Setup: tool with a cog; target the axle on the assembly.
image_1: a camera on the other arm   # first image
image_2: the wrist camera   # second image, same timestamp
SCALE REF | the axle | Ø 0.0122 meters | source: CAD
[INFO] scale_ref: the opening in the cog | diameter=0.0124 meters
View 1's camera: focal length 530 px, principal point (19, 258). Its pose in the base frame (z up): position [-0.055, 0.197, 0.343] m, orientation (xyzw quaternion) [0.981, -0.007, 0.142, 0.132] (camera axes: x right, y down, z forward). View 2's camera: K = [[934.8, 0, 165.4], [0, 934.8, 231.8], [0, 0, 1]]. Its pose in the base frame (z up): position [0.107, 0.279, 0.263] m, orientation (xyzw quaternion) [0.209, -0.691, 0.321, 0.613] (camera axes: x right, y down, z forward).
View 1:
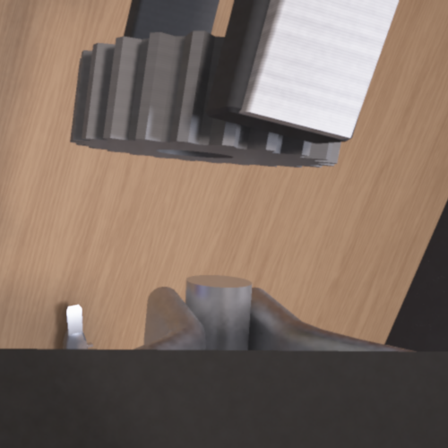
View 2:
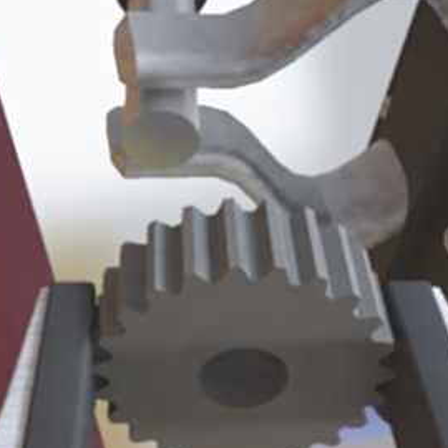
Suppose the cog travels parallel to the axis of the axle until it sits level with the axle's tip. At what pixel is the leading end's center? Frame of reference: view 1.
(187, 296)
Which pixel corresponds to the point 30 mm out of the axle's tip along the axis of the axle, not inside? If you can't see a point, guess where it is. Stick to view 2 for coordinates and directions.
(160, 286)
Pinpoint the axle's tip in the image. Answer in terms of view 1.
(218, 280)
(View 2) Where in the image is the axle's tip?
(160, 141)
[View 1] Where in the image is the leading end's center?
(193, 154)
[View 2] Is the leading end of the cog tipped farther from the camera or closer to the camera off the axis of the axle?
farther
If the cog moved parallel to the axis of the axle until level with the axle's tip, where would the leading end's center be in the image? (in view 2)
(229, 194)
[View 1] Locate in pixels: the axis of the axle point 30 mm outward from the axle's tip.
(227, 125)
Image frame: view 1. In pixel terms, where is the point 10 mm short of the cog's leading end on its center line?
(203, 92)
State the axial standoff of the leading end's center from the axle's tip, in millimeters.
24
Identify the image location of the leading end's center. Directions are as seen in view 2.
(236, 308)
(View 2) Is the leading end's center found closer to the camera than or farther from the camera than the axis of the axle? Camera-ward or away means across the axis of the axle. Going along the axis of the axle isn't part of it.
farther
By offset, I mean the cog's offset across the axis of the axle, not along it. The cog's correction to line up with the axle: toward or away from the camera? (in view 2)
Toward
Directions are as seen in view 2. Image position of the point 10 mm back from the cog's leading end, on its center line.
(241, 358)
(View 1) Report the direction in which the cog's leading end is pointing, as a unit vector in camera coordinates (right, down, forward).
[-0.11, 0.98, 0.15]
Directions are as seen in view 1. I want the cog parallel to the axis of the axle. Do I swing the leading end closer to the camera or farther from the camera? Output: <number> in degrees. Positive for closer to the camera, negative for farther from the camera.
-3
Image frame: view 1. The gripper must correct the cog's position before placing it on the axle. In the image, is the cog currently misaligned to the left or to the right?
To the left
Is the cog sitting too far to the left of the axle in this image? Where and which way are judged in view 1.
Yes
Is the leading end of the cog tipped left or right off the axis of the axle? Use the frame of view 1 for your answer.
left
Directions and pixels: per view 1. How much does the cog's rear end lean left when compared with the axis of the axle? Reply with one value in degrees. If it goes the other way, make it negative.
-6
